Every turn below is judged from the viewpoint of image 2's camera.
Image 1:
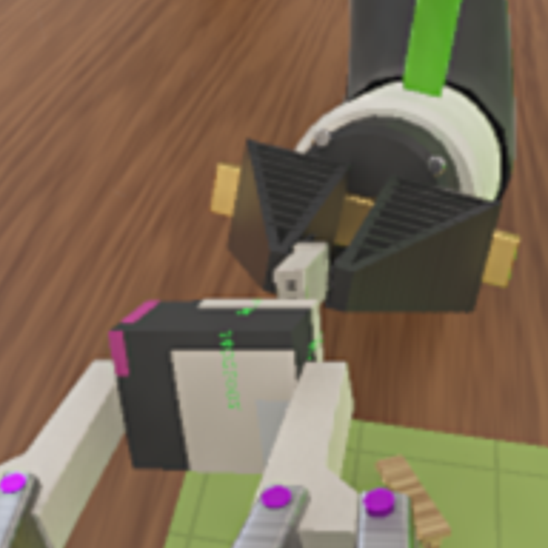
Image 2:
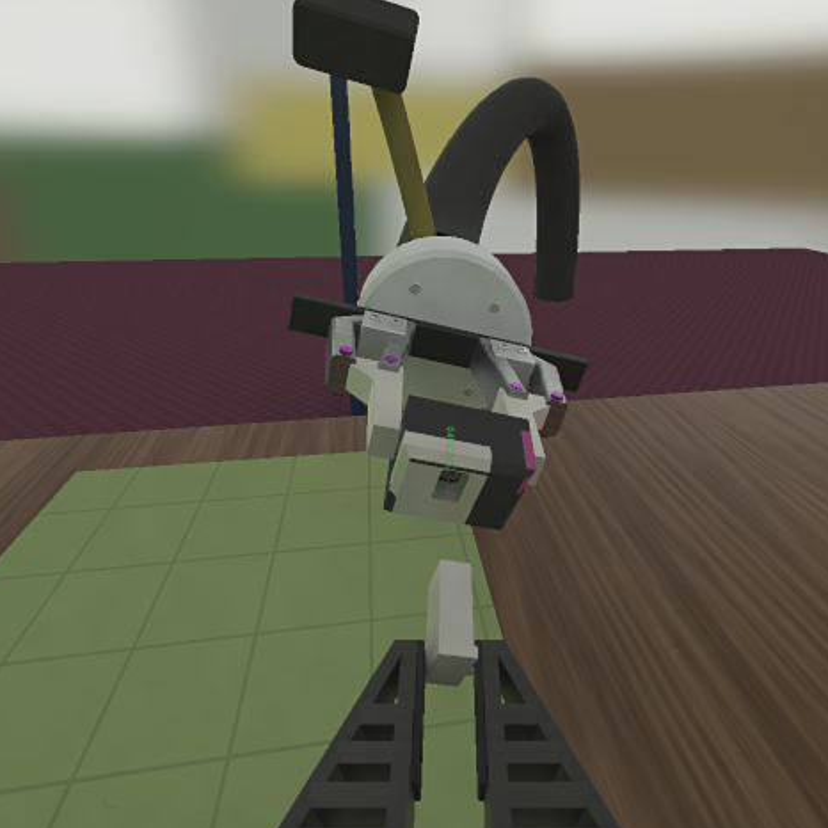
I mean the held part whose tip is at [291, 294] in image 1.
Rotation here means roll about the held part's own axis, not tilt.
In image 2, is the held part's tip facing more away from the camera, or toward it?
away
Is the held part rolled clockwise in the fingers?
yes
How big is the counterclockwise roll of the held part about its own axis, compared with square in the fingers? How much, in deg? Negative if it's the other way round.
-15.4
